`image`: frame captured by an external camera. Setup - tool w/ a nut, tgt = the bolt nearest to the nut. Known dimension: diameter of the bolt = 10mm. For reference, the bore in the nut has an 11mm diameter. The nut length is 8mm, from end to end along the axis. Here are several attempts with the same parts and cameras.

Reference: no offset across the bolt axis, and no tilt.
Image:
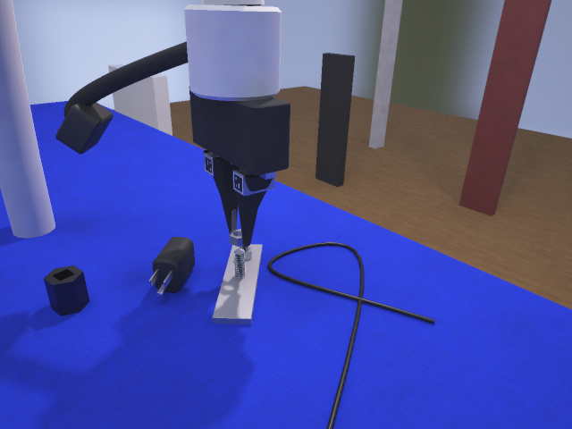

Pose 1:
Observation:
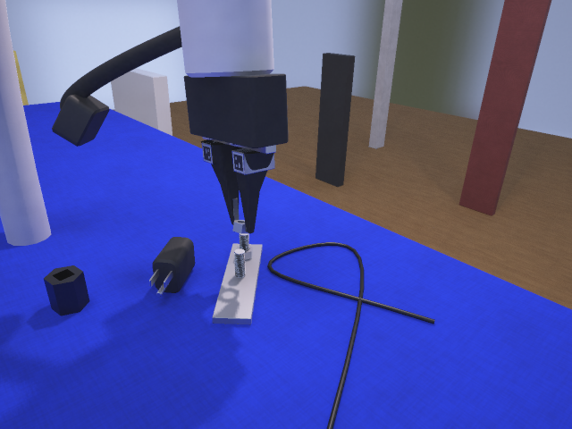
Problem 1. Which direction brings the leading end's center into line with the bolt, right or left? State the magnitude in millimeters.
2.7 mm left
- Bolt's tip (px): (239,251)
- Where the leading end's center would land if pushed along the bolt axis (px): (242,253)

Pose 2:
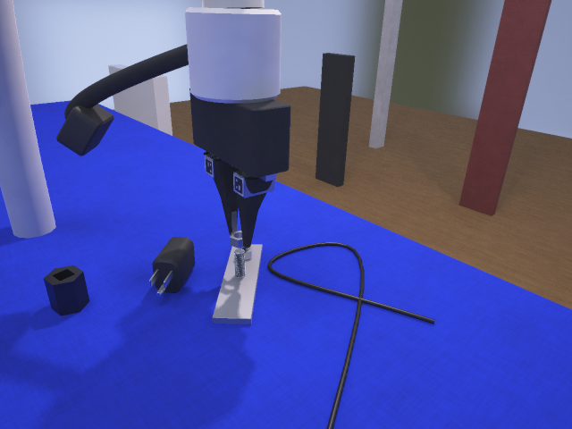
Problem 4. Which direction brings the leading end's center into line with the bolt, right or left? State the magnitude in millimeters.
0.2 mm left
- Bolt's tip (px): (239,251)
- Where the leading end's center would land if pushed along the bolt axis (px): (239,251)

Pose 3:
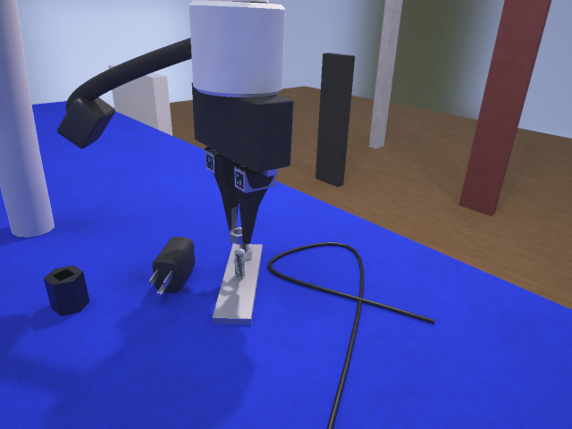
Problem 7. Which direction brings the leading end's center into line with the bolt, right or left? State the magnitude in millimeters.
0.0 mm
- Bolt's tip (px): (239,251)
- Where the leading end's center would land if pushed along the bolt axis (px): (239,251)
